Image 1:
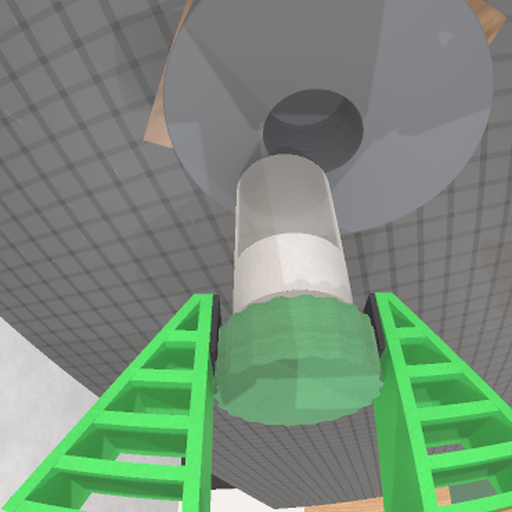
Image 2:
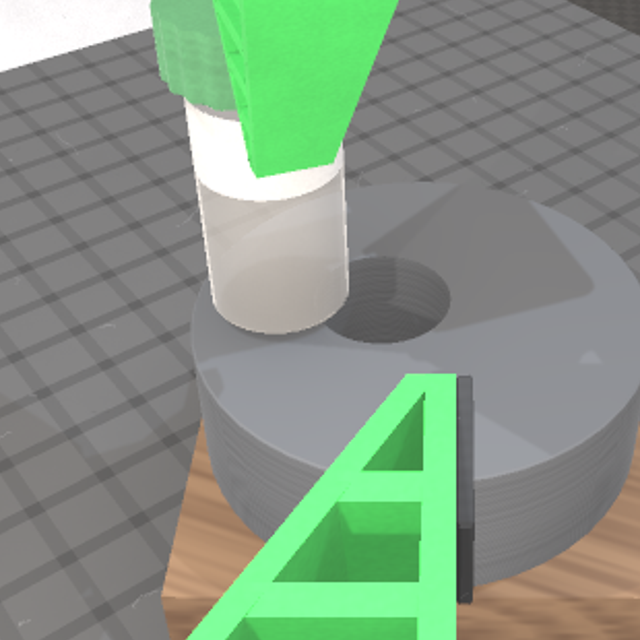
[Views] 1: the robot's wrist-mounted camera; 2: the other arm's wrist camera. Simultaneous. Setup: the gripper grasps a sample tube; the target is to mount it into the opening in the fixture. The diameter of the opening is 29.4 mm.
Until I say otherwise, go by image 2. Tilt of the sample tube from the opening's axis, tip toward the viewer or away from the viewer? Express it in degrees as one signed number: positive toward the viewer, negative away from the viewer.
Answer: 0
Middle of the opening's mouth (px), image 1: (313, 134)
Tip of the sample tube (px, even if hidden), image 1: (283, 190)
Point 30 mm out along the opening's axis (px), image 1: (328, 201)
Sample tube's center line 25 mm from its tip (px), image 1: (288, 248)
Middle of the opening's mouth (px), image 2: (382, 298)
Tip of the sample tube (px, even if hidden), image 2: (281, 292)
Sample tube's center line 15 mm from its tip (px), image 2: (276, 235)
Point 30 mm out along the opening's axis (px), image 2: (380, 181)
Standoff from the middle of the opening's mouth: 1.2 mm
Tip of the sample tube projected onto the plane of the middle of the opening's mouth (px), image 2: (281, 296)
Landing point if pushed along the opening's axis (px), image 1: (282, 187)
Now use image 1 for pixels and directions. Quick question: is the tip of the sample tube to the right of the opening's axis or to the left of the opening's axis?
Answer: Left
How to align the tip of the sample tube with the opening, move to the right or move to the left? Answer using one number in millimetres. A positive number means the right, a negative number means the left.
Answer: 11.7
